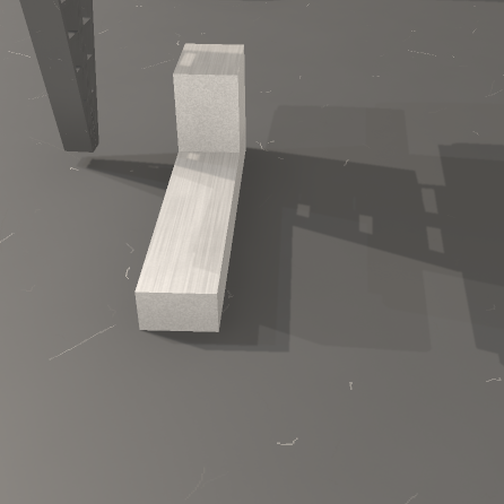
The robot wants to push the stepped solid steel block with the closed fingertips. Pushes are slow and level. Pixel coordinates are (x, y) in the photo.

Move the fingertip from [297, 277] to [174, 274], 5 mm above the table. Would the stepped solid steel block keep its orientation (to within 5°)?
No
